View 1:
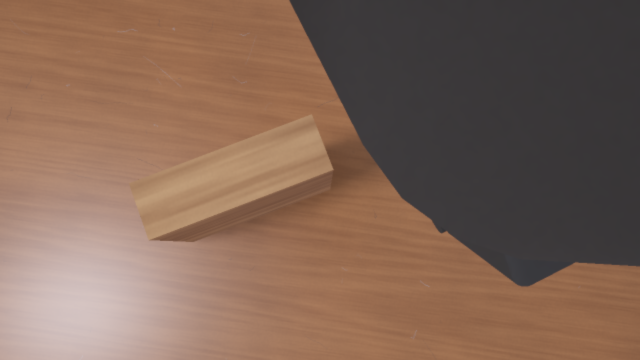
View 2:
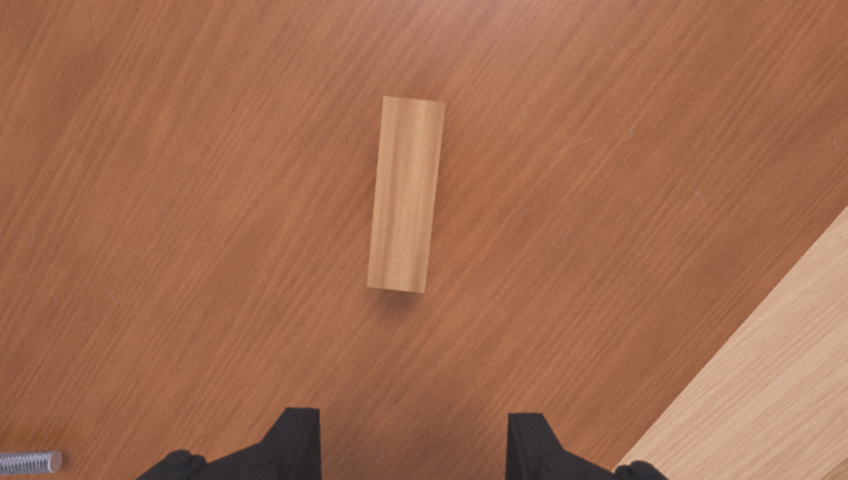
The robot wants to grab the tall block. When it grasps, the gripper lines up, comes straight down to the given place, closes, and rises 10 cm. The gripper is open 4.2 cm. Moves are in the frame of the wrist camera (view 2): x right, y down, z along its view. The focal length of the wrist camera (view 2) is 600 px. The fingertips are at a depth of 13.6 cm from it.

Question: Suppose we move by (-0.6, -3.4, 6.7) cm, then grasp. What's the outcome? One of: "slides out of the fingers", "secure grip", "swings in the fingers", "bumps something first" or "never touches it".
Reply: secure grip

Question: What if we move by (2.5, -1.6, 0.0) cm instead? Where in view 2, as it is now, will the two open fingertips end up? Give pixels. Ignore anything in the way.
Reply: (431, 378) and (616, 382)

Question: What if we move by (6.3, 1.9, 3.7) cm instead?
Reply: (561, 470) and (707, 473)

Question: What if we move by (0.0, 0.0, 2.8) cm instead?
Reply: (338, 416) and (492, 419)

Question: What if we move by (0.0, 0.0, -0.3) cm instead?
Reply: (318, 455) and (507, 460)
